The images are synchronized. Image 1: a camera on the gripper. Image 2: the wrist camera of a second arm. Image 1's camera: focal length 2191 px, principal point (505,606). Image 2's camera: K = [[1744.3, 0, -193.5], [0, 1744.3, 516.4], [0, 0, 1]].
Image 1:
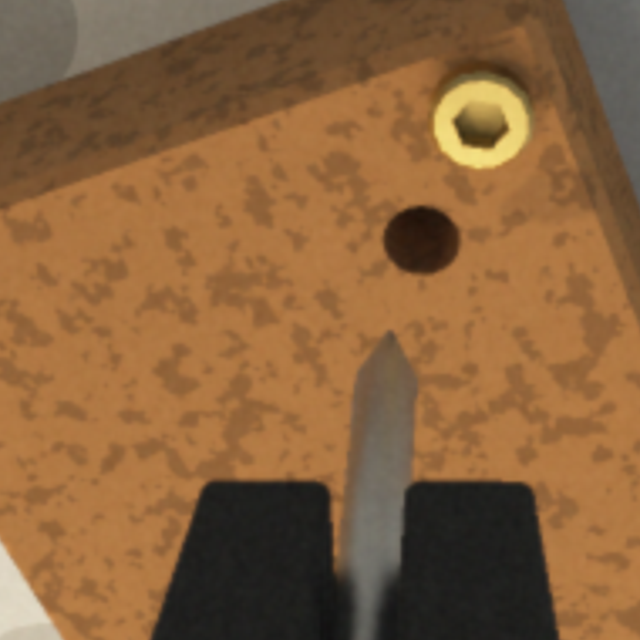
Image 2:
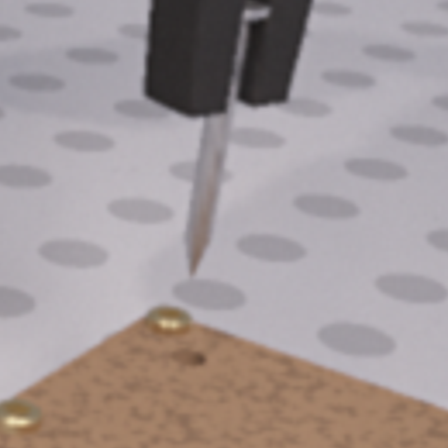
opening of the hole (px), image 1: (421,240)
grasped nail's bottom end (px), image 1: (390,334)
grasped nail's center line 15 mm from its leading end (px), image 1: (379,471)
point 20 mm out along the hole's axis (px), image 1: (412,403)
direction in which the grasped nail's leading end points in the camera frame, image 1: [0.00, -0.62, 0.79]
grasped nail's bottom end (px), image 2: (191,276)
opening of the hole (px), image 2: (188,357)
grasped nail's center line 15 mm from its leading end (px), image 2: (208,174)
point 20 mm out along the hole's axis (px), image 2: (211,228)
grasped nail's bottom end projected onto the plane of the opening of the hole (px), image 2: (177,358)
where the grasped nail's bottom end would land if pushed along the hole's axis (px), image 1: (397,233)

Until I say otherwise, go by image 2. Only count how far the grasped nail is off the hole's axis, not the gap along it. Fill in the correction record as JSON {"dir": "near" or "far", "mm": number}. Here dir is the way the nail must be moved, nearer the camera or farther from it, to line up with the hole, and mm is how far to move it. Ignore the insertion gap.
{"dir": "far", "mm": 0.7}

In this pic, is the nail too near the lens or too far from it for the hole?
Too near

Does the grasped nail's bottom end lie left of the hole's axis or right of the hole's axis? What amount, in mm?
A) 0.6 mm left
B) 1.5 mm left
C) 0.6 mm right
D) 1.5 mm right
B

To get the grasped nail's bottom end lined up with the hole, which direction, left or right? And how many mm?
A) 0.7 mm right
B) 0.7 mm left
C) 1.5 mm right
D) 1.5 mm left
C
